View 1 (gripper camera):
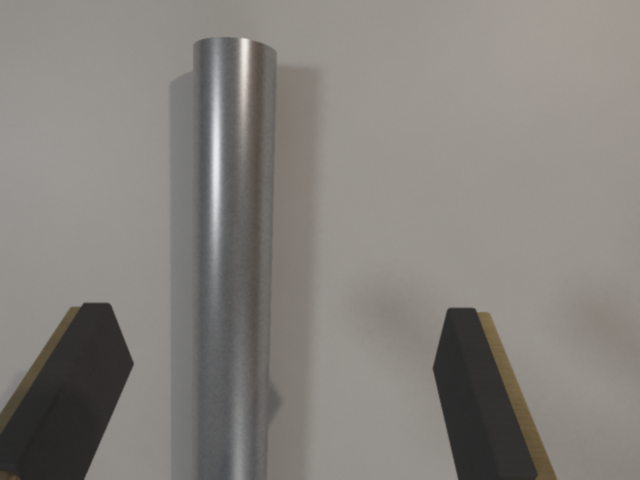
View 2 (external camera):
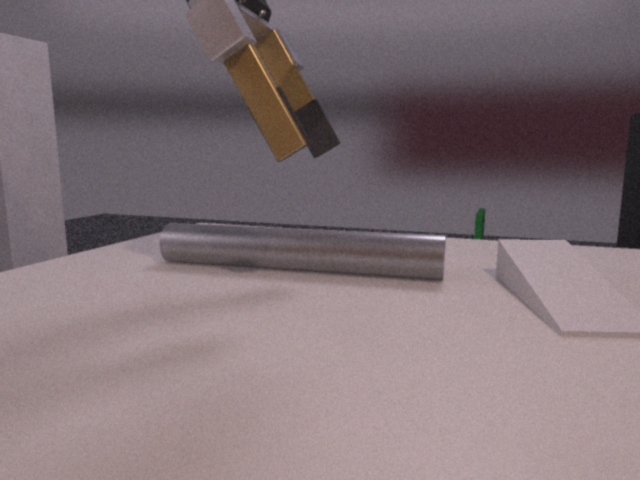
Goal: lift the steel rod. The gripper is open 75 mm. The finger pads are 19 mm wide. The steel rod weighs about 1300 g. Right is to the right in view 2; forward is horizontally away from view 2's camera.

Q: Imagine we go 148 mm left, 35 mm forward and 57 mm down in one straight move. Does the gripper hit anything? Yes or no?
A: No
